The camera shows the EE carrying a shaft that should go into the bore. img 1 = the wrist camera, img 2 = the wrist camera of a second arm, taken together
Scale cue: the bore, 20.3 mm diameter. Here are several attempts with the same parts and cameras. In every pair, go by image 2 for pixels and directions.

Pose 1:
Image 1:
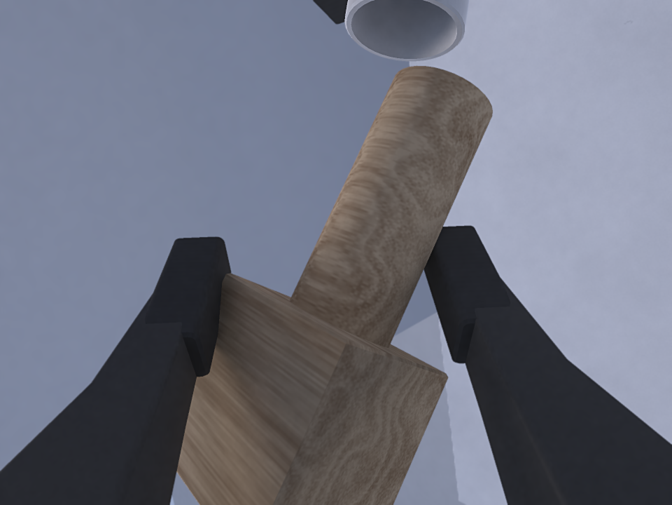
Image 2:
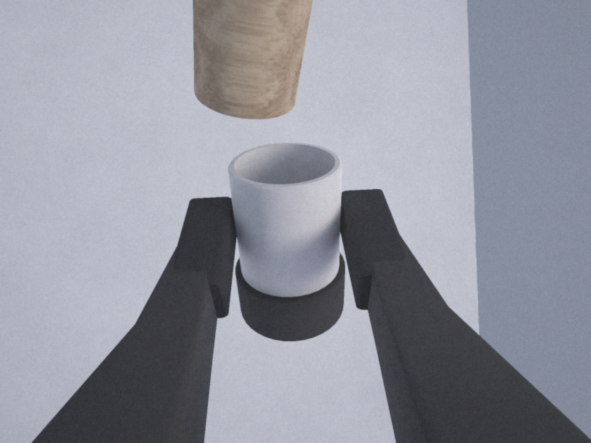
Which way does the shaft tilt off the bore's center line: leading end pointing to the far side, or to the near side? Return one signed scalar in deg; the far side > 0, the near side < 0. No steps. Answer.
12

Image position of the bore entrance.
(284, 161)

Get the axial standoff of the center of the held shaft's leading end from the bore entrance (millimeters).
12.2

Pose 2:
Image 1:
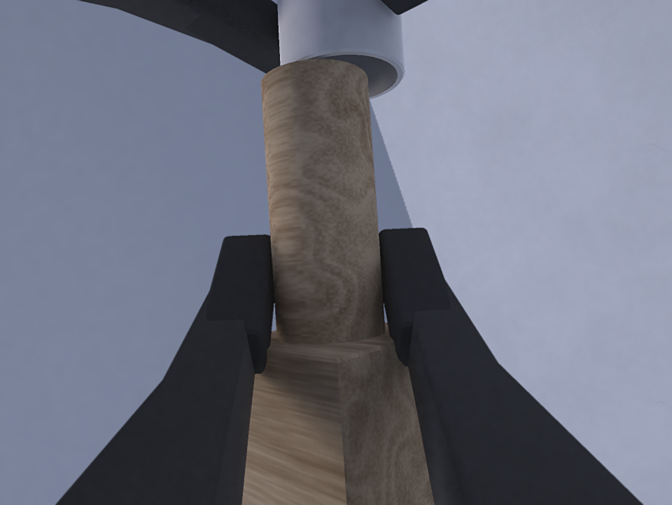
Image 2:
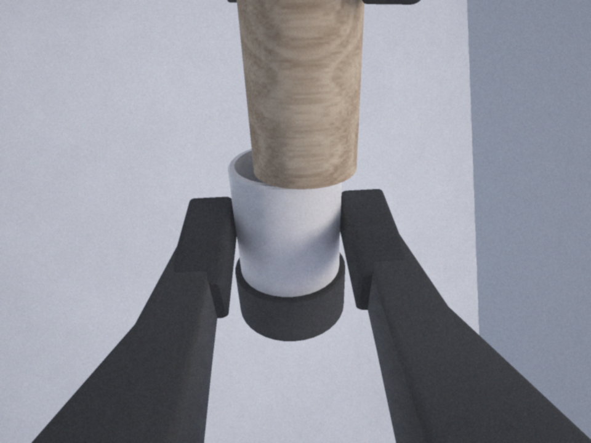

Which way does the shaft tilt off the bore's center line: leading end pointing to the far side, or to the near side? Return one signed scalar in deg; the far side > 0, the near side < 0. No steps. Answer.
-1

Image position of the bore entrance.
(284, 161)

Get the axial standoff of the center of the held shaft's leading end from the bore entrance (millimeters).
0.3

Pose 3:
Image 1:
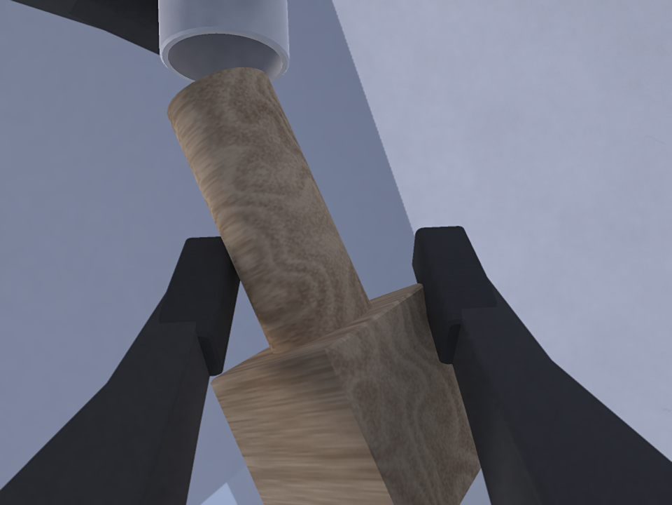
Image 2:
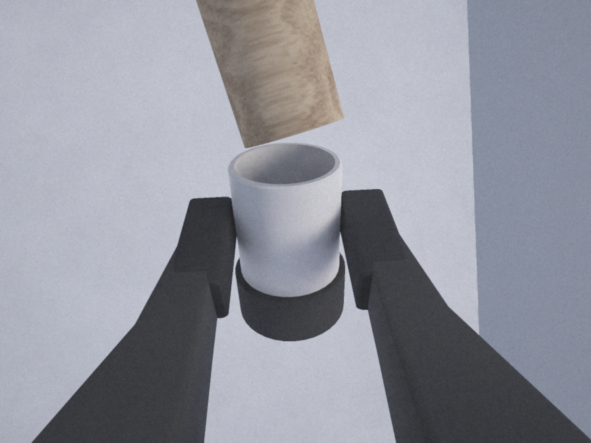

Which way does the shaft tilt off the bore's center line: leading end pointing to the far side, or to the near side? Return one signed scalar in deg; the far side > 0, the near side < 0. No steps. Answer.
-16

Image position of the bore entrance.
(284, 161)

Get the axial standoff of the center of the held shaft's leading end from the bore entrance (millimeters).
6.1

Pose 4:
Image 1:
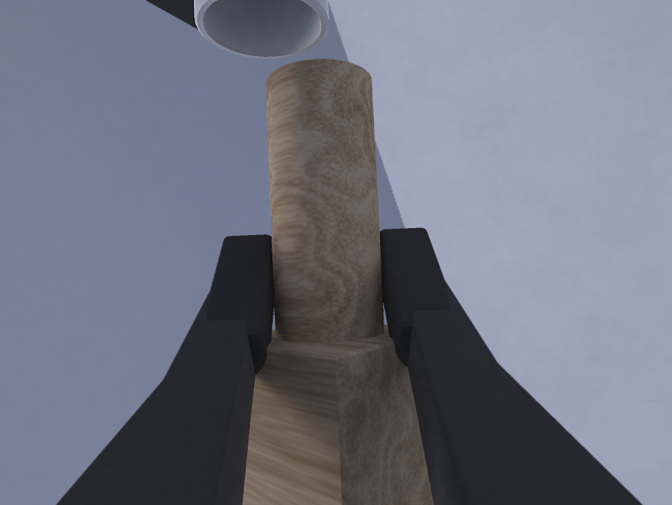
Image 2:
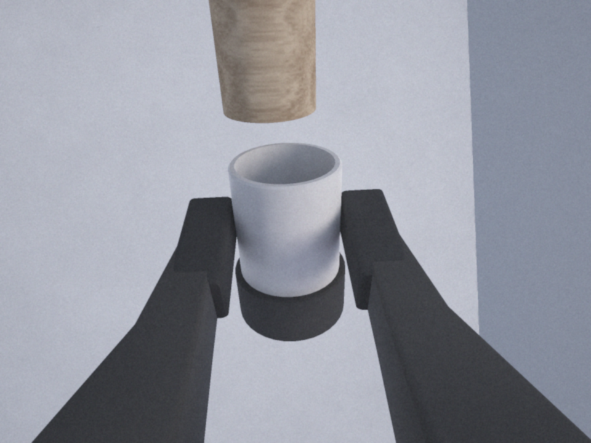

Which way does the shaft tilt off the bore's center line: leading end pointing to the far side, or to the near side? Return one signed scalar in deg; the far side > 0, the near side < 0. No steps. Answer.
0

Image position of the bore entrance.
(284, 161)

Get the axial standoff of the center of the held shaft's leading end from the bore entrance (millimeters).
7.8

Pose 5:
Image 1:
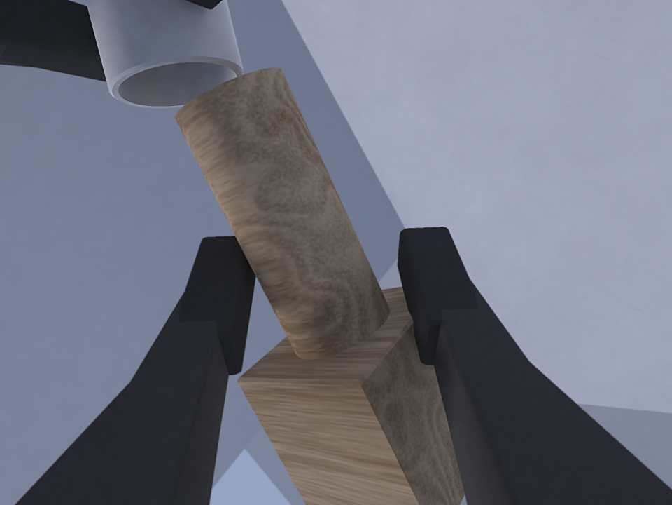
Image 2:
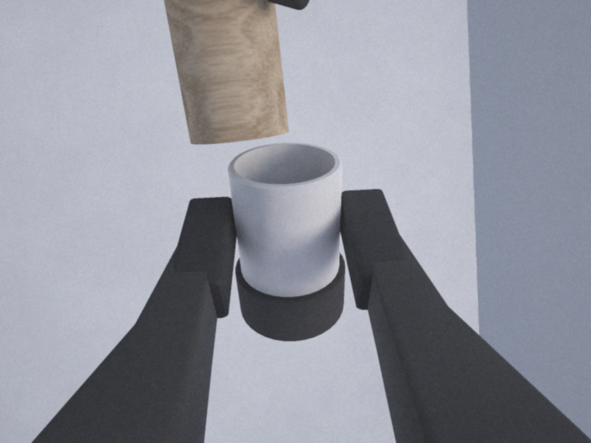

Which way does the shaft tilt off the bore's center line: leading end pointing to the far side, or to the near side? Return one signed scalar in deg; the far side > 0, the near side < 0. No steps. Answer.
-14

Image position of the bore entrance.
(284, 161)

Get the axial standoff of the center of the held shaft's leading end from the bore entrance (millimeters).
4.6
